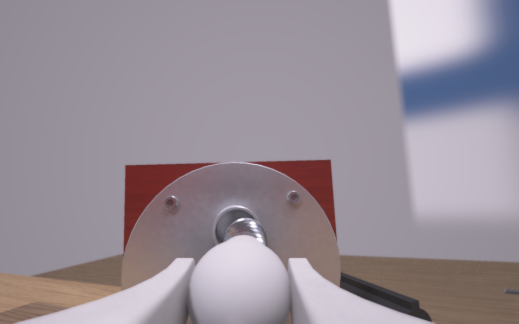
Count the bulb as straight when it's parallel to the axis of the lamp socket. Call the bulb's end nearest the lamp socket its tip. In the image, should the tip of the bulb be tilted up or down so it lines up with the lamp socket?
down
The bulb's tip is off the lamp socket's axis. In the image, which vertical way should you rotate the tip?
Down
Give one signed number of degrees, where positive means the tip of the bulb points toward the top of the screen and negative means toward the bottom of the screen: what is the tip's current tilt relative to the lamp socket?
18
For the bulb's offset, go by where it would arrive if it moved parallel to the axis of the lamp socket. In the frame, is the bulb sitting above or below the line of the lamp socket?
Below
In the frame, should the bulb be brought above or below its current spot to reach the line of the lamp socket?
Above
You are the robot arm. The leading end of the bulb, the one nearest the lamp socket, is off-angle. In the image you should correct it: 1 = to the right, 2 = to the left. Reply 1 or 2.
2
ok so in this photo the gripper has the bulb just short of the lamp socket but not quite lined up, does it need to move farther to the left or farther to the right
farther to the left
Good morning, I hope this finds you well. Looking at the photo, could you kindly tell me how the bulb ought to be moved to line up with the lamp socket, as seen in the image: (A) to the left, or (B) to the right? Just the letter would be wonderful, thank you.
A
